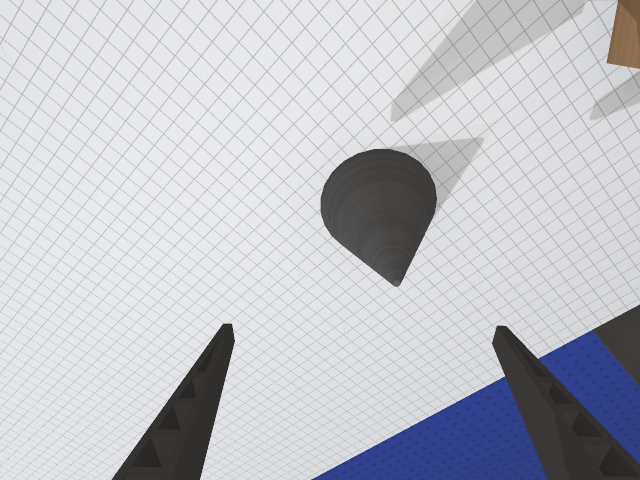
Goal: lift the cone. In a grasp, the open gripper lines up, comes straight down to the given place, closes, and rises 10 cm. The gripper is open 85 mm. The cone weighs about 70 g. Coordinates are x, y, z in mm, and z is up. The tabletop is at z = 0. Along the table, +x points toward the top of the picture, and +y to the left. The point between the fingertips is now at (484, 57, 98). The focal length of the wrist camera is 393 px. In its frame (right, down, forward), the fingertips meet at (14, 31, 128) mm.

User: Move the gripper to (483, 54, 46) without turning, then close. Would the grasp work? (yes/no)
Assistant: yes

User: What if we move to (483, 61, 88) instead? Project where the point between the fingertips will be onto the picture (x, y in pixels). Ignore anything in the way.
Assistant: (350, 315)

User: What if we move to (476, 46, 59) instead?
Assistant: (382, 282)

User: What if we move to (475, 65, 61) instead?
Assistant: (338, 288)

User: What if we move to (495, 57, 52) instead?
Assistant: (356, 235)

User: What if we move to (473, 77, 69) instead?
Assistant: (307, 301)

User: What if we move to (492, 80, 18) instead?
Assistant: (307, 207)

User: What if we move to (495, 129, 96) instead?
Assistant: (140, 298)
